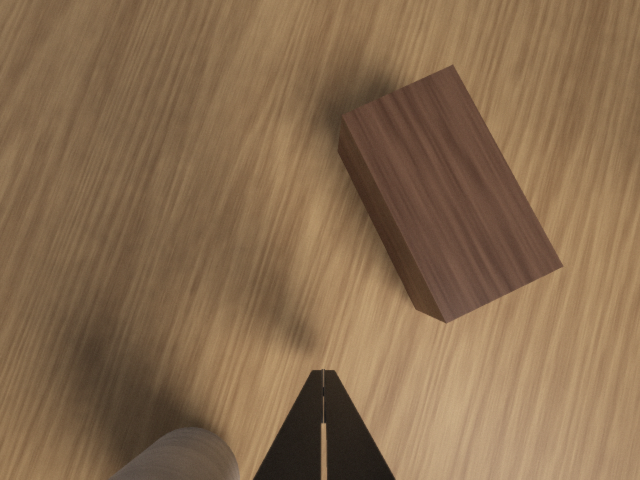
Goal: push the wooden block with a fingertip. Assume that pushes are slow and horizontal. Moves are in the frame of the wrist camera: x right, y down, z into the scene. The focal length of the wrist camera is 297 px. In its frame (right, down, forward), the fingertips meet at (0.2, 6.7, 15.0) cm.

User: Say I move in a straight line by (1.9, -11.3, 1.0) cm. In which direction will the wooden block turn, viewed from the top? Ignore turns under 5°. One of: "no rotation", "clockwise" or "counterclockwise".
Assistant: clockwise

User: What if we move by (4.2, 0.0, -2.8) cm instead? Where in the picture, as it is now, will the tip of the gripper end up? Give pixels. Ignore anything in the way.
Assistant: (426, 404)

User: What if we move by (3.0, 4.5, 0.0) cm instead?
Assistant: (382, 463)

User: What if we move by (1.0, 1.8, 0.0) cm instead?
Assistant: (344, 409)
